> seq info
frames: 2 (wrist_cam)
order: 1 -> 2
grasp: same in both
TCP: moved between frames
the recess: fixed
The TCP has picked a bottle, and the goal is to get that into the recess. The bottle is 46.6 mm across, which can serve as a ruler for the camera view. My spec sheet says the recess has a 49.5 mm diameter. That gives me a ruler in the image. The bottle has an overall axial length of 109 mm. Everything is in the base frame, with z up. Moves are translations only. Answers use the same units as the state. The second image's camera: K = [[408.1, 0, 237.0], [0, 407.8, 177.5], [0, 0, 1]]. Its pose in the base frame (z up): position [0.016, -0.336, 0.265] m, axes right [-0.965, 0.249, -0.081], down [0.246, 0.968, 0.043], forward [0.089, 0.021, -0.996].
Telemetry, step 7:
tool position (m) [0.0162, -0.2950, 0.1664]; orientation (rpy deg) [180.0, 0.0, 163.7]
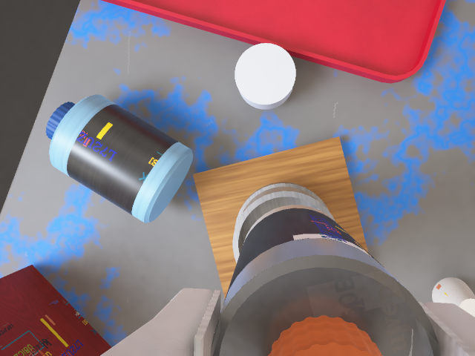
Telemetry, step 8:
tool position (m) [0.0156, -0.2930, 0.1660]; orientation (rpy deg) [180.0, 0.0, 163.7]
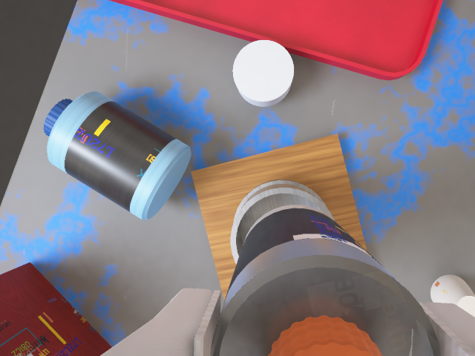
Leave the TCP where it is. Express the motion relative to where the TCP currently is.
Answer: [0.0000, 0.0000, 0.0000]
